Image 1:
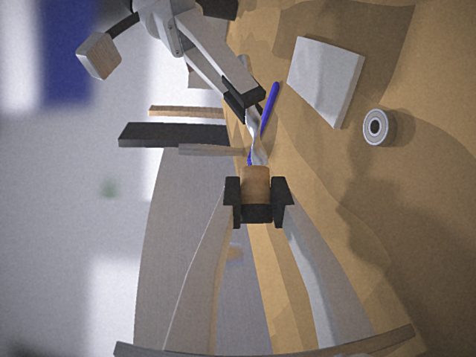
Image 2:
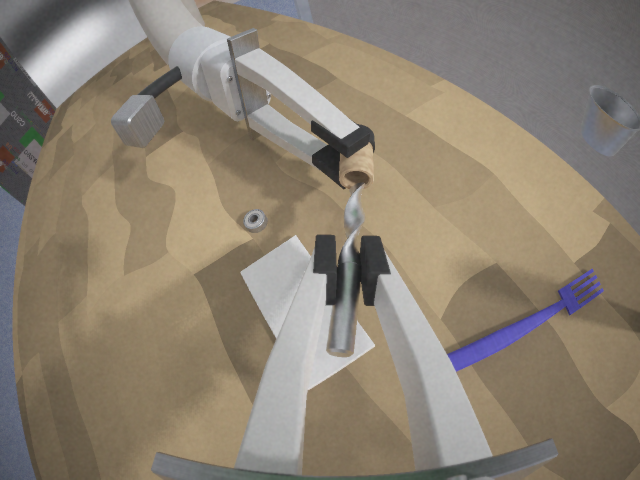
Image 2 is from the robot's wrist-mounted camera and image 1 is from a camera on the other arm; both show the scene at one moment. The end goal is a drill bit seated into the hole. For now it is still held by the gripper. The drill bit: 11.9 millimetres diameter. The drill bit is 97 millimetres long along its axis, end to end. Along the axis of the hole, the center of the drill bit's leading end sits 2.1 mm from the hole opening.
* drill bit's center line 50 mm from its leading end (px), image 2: (350, 260)
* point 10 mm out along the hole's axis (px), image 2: (356, 194)
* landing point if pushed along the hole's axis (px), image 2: (357, 184)
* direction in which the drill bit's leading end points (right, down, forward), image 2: [0.14, -0.82, 0.55]
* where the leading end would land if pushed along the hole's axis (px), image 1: (260, 169)
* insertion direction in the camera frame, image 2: [0.08, -0.89, 0.45]
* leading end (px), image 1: (260, 166)

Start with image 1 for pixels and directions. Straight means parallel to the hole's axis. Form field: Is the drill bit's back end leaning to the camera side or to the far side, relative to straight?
The back end leans 4° to the camera side.

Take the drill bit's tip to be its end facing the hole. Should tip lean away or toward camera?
toward
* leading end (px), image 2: (357, 187)
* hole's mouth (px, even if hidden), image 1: (254, 169)

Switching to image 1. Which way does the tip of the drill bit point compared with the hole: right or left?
Right
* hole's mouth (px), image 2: (356, 180)
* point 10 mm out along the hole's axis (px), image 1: (254, 155)

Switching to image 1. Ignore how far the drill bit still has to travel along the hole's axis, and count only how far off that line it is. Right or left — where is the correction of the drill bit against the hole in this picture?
Left
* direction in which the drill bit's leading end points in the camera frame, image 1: [0.12, 0.98, -0.16]
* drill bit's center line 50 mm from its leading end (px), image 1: (250, 103)

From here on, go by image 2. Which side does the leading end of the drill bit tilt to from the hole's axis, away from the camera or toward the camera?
away

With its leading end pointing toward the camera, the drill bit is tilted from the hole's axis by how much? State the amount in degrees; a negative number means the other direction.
-7
